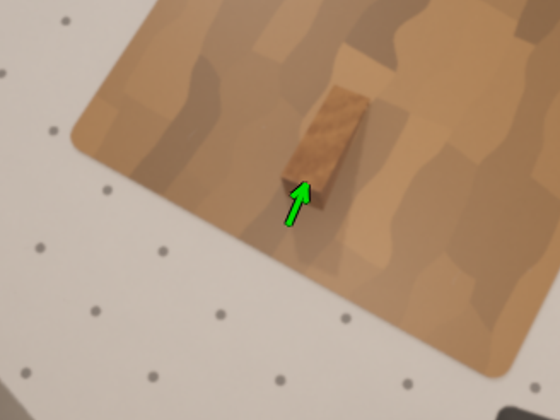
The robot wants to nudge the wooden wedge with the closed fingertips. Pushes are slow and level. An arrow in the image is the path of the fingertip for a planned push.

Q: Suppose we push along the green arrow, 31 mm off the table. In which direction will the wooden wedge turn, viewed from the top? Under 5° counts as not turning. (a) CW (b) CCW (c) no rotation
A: c
